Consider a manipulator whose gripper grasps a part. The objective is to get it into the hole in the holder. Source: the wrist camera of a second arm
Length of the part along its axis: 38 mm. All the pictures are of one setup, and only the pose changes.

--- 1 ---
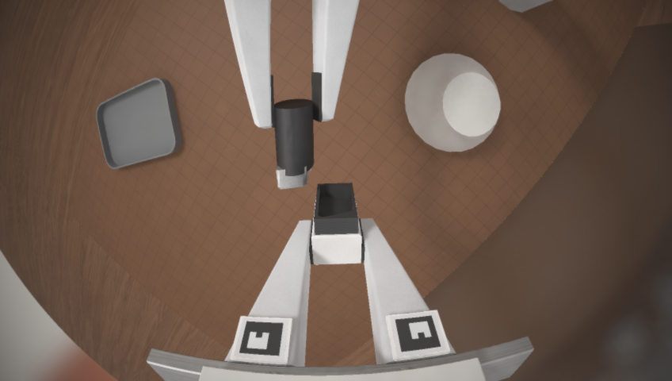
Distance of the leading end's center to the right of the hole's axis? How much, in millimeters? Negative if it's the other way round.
-19
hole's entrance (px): [335, 198]
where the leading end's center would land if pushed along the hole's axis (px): [297, 187]
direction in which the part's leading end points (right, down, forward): [-0.01, 0.90, 0.44]

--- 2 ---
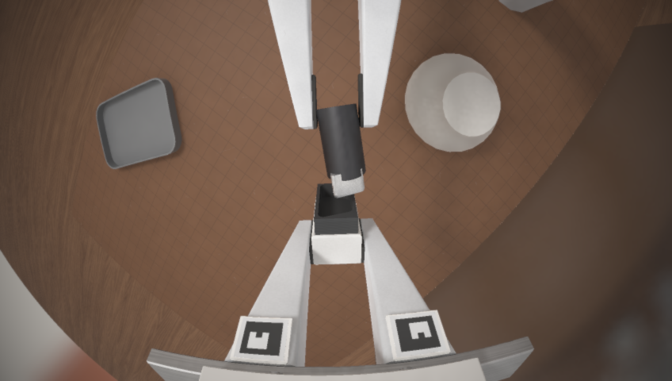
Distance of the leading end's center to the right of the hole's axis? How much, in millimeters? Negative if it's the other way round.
6
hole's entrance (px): [335, 198]
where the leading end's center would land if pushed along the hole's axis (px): [348, 196]
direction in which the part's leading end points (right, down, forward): [0.16, 0.94, 0.29]

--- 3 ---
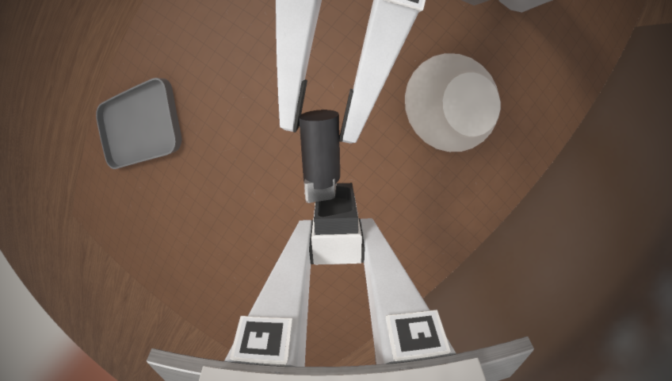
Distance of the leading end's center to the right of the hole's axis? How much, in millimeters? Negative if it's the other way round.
-6
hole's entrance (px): [335, 198]
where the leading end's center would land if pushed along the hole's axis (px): [322, 190]
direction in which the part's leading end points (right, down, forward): [0.03, 0.91, 0.42]

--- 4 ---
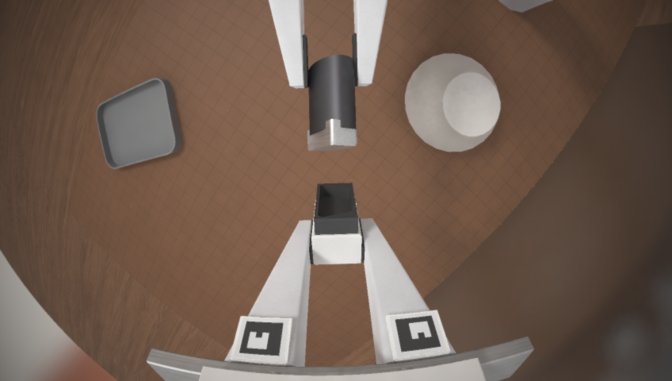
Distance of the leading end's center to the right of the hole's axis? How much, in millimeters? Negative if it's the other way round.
-1
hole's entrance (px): [335, 198]
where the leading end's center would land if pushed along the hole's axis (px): [334, 199]
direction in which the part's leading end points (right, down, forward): [0.03, 1.00, 0.07]

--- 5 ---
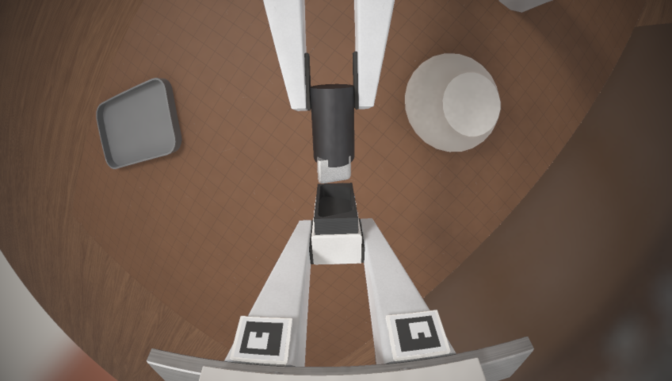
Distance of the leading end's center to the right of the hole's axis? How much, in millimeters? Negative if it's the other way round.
0
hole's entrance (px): [335, 198]
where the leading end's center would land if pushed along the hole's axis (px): [335, 198]
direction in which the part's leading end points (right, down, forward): [0.03, 0.91, 0.42]

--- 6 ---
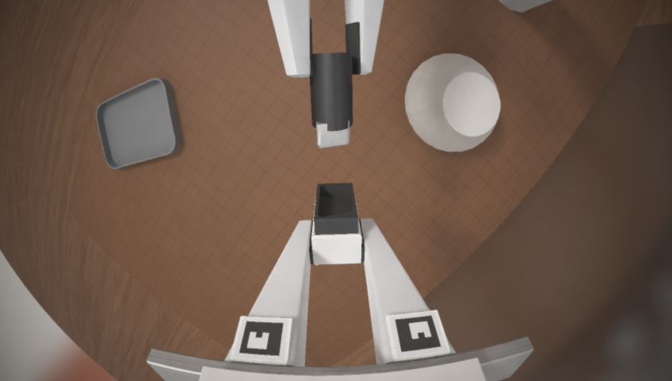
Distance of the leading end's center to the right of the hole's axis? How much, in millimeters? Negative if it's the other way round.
0
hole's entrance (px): [335, 198]
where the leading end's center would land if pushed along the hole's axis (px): [334, 194]
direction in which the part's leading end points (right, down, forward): [0.03, 0.90, 0.44]

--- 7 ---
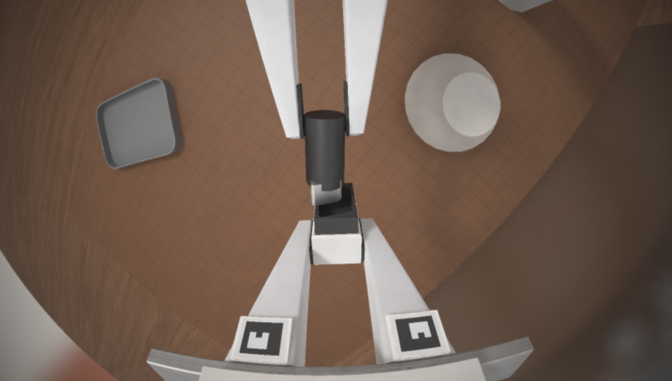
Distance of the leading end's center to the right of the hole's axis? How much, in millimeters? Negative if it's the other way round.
-5
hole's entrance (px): [335, 198]
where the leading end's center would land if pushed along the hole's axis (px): [325, 194]
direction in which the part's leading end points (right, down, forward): [-0.01, 0.92, 0.39]
